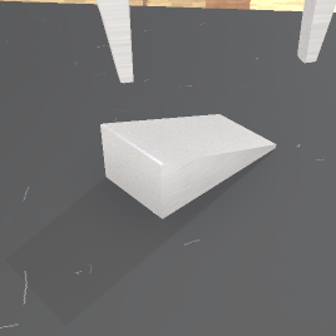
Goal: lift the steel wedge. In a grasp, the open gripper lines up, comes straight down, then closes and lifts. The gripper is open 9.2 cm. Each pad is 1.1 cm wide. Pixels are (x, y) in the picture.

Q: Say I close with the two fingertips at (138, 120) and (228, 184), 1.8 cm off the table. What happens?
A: It's held firmly, and lifts cleanly.
